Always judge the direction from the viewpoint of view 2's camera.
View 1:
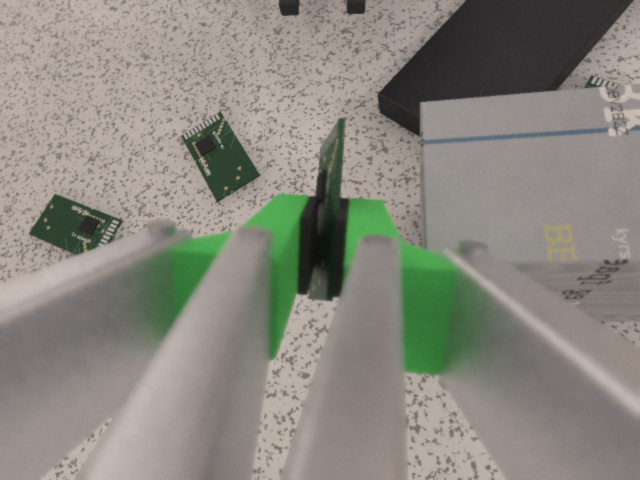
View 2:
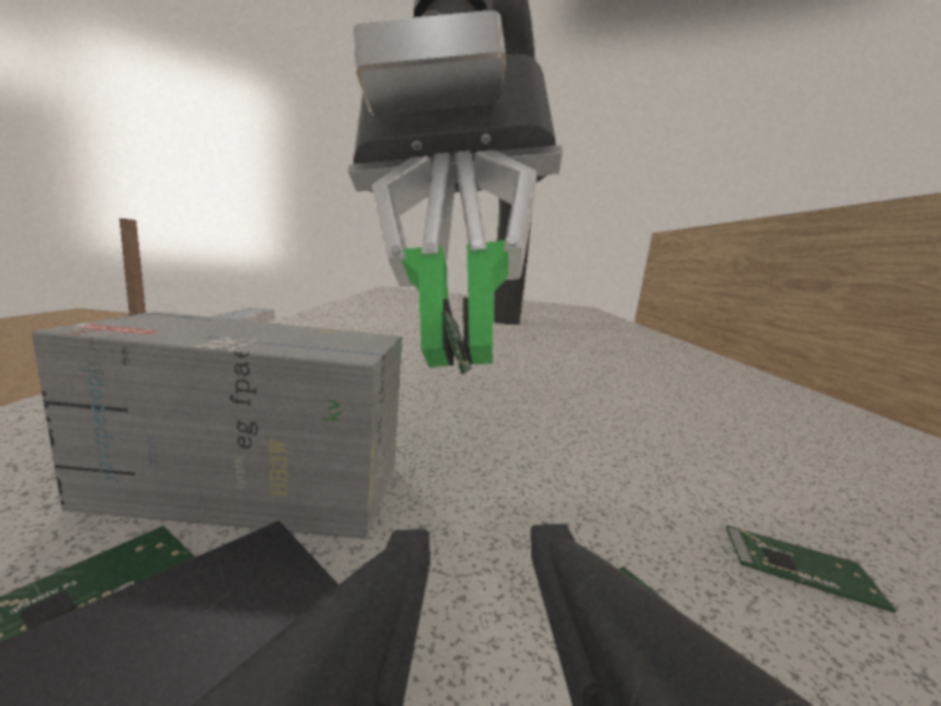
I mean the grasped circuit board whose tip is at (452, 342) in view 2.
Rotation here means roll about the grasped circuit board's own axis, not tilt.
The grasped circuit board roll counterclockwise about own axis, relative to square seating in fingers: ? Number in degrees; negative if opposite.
+15

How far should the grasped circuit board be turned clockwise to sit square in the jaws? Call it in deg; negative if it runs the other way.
+15
